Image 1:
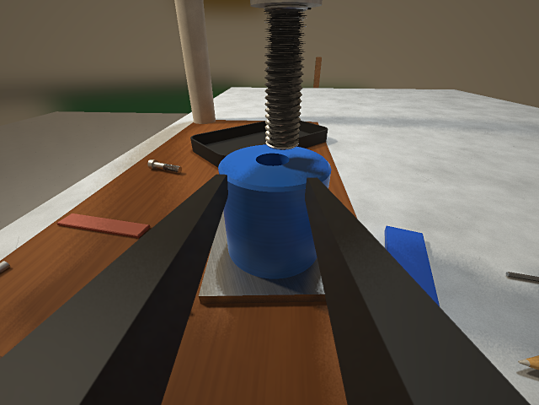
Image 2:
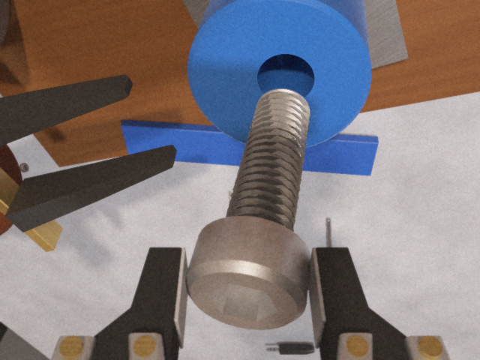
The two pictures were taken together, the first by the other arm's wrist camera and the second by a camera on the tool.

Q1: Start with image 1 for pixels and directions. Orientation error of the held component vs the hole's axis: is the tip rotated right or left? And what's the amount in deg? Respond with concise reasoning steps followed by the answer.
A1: Tip at (282, 143)
50 mm back along its center line: (284, 41)
If it were straight, that would be at (285, 41)
The difference has a component of 0.5 px left
At about 2.11 px/mm, that's 0.5 / 2.11 = 0.2 mm
Its back end leans asin(0.2 / 50) = 0° that way
Final answer: 0°
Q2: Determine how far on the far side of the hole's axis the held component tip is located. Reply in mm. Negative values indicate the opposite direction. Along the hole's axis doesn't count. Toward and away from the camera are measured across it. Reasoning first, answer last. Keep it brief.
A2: Image 1: tip at (282, 143), hole at (272, 159)
Image 2: tip at (283, 109), hole at (285, 79)
Let g be the gap along the axis, d the offset away from image 1's camera, and s the offset to the right in image 1
s ≈ 5.6 mm
In image 1 it looks 9.0 mm out along the axis: 0.93 g + 0.37 d - 0.01 s = 9.0
In image 2 it looks 0.5 mm across the axis (right is positive): 0.92 d + 0.39 s = 0.5
Solving: g = 10.5 mm, d = -1.8 mm
Final answer: -1.8
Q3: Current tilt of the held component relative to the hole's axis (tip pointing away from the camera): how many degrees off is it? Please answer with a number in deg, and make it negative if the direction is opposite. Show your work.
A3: If it were straight, the held component would be seen about 72° from end-on
It's seen about 68° from end-on
Its back end leans 72 - 68 = 4° toward the camera, so its tip points away from the camera
Final answer: 4
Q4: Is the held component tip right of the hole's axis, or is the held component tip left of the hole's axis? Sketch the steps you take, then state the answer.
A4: Tip at (282, 143), hole at (272, 159)
Gap along the axis ≈ 10.5 mm
Pushed straight in, it lands at (281, 160)
Its miss has a component of 9.0 px right
Scale that way ≈ 1.61 px/mm
Offset = 9.0 / 1.61 = 5.6 mm
Final answer: right
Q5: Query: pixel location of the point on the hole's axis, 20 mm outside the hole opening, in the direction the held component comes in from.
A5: (272, 126)
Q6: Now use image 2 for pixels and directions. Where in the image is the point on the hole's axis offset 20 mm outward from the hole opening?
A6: (281, 112)
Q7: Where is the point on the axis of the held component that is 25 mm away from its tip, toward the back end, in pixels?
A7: (273, 157)
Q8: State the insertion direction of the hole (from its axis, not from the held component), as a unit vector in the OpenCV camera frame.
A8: [0.13, -0.71, 0.69]
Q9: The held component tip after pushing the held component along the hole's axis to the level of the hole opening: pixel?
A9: (285, 92)
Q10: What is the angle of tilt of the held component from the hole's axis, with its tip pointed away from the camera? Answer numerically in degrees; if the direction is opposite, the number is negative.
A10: -1
